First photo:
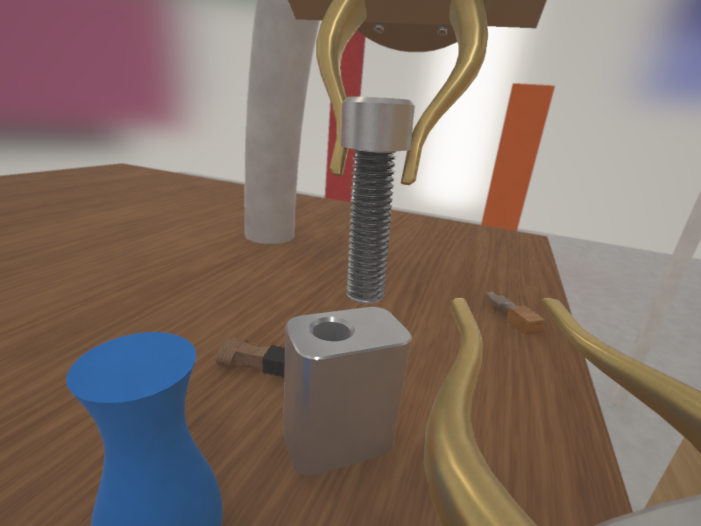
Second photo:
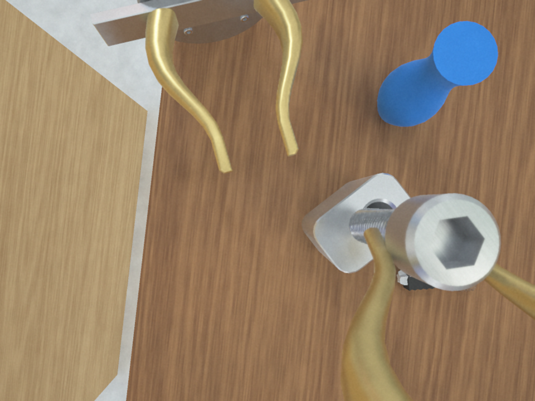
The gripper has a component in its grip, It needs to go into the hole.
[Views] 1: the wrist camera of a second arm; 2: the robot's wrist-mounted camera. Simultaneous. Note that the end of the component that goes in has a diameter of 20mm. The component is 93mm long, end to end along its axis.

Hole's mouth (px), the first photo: (332, 328)
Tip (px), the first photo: (365, 295)
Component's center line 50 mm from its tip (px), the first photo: (371, 199)
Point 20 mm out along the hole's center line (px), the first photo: (334, 295)
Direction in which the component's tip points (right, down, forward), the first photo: [-0.05, 0.93, 0.38]
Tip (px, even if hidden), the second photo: (365, 225)
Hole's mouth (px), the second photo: (380, 217)
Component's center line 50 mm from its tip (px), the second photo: (401, 232)
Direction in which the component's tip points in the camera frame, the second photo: [-0.04, 0.01, 1.00]
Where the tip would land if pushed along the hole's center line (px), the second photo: (355, 223)
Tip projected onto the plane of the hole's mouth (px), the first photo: (361, 331)
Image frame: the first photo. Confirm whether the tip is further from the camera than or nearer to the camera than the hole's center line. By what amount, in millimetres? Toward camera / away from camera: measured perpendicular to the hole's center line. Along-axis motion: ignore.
Nearer, 0.1 mm
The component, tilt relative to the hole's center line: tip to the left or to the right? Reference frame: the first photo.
Right
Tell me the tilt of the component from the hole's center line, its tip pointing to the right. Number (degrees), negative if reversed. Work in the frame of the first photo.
+2
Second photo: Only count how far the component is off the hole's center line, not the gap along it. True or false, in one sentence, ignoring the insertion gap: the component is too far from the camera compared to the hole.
False, it is not too far from the camera.
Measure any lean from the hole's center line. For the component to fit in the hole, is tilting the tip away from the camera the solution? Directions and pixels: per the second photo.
Yes
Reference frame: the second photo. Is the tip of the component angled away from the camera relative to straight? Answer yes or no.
no
